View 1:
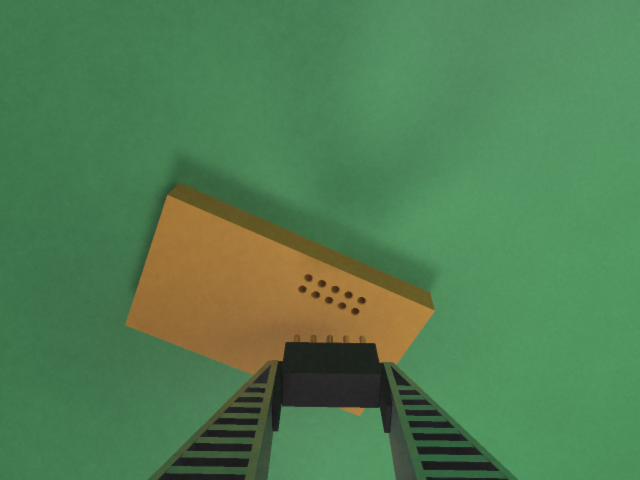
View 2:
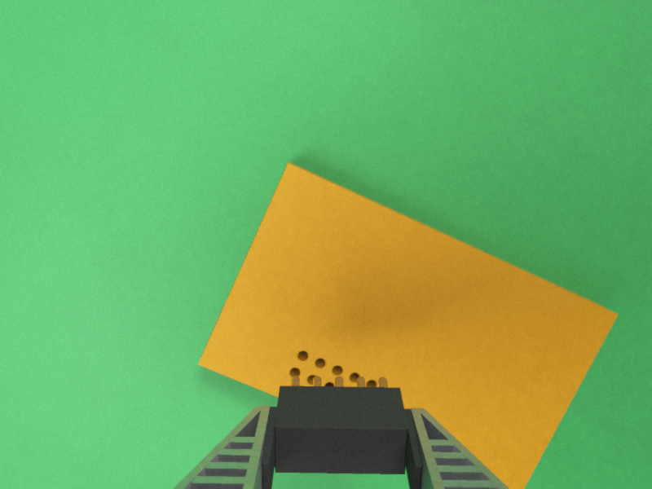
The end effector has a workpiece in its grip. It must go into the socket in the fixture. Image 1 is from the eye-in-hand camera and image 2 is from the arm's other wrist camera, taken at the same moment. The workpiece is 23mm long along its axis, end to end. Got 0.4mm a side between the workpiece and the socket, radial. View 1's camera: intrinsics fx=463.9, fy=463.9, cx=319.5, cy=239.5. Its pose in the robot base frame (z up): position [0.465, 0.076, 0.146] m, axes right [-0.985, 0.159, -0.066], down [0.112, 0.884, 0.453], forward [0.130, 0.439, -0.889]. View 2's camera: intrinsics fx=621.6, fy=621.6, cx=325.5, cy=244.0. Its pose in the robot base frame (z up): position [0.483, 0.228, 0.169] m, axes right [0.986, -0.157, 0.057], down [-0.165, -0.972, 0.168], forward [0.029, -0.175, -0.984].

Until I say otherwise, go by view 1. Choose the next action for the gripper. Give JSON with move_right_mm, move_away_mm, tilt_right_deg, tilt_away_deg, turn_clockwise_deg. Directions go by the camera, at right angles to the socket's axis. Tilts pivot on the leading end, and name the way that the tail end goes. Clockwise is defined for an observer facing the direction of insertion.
{"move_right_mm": -0.4, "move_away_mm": -5.4, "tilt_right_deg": -3, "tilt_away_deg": 9, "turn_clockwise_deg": 24}
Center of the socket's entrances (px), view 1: [332, 295]
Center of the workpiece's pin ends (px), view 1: [329, 344]
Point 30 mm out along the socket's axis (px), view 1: [327, 353]
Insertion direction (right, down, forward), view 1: [0.07, -0.45, 0.89]
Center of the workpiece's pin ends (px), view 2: [338, 389]
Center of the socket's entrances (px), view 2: [333, 379]
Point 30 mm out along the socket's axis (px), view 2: [343, 431]
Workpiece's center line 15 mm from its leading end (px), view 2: [339, 427]
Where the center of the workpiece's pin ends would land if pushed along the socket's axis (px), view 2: [333, 359]
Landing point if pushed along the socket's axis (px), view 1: [332, 308]

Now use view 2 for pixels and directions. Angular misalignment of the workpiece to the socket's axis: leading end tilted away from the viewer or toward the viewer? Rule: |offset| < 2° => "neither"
Toward
